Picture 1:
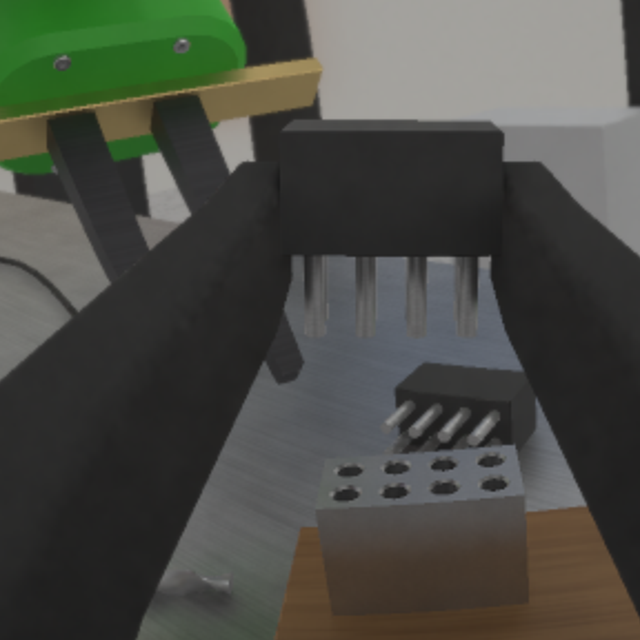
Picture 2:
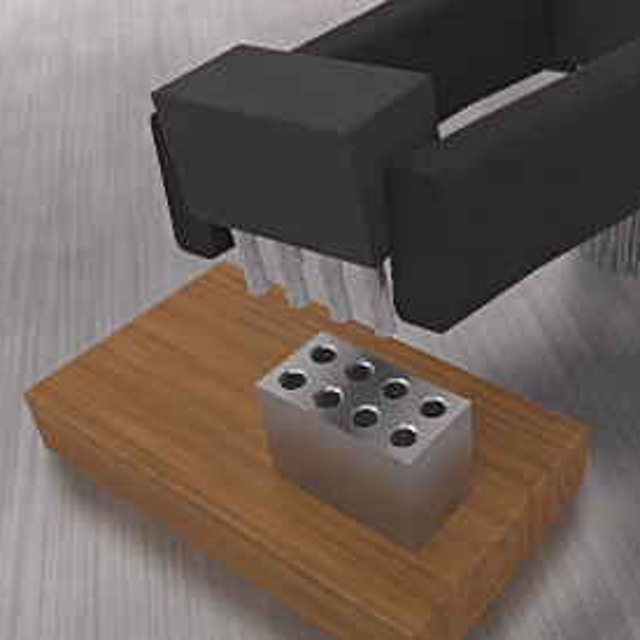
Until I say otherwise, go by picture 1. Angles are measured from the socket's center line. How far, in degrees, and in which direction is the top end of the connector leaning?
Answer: 5.7° to the right
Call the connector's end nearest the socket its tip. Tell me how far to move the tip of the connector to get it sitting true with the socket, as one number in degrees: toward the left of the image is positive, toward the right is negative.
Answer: -5.7°
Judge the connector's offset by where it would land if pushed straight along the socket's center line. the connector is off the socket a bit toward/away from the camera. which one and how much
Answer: away, 5.5 mm
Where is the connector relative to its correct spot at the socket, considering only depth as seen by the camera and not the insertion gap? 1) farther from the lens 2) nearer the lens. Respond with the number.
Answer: 1
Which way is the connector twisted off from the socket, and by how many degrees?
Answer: Counterclockwise, 2.1°
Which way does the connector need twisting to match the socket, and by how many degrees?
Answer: Clockwise, 2.1°
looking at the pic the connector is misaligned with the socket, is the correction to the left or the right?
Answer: to the right
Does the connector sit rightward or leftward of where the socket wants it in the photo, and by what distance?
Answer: Leftward, 2.2 mm
